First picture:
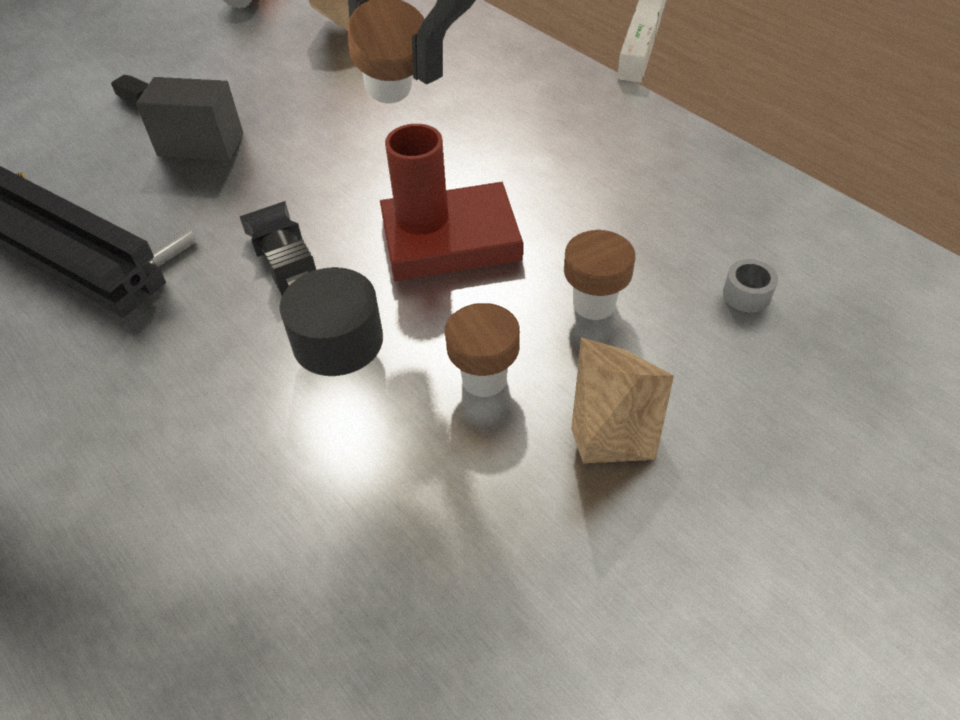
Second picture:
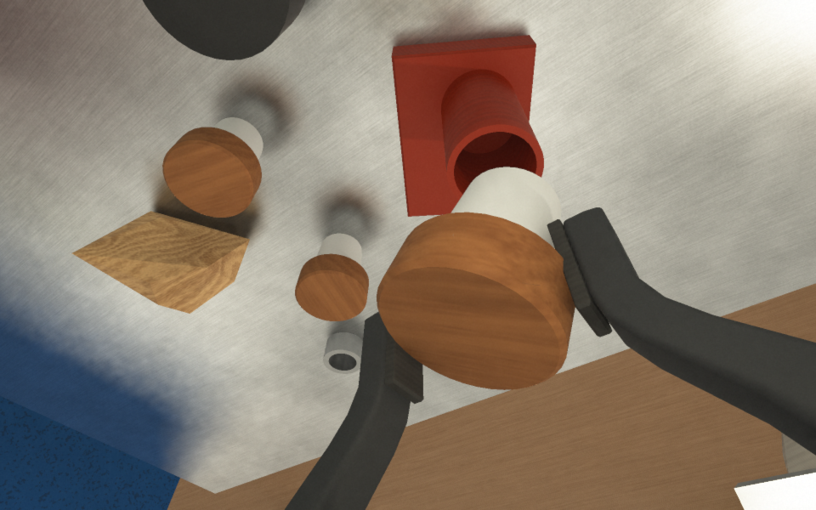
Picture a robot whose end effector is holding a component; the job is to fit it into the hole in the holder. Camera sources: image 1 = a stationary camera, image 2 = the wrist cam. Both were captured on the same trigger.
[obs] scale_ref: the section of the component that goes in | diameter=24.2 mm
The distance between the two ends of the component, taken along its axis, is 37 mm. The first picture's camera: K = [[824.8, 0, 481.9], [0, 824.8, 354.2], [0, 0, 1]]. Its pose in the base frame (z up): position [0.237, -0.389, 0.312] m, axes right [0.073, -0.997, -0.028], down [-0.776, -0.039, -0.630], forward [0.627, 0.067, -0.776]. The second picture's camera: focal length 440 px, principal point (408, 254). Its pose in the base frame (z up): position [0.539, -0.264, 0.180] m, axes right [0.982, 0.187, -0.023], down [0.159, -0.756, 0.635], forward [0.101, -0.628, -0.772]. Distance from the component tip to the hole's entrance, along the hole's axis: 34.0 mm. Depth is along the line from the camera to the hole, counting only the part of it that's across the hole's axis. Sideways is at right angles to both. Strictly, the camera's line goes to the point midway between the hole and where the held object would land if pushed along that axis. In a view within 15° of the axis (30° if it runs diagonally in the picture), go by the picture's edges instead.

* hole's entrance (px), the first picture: (413, 140)
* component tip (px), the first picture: (387, 83)
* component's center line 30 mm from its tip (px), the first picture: (388, 39)
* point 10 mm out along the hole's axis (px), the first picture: (411, 123)
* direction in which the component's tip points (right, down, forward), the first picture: [-0.11, 0.32, 0.94]
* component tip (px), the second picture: (511, 208)
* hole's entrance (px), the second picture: (494, 170)
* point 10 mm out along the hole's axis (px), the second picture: (499, 188)
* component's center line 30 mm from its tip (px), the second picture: (473, 306)
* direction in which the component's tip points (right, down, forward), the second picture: [0.38, -0.66, 0.65]
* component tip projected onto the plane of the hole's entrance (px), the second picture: (492, 142)
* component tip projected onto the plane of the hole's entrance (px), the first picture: (396, 144)
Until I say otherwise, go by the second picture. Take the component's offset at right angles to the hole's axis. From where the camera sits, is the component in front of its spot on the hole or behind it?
in front
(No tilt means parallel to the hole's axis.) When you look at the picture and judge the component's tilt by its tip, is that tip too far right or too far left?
The tip is too far right.
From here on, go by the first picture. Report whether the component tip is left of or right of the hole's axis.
left
